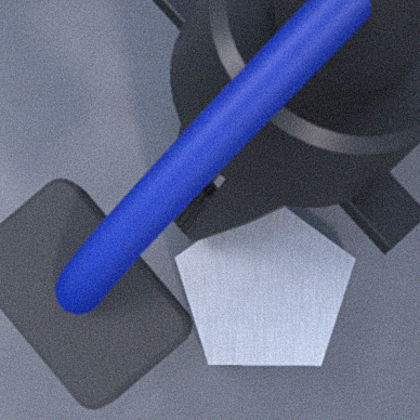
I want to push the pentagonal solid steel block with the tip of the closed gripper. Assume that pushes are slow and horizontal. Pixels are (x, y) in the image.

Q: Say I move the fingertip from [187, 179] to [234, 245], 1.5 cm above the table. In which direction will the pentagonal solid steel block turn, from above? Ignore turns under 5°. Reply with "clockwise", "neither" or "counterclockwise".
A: neither
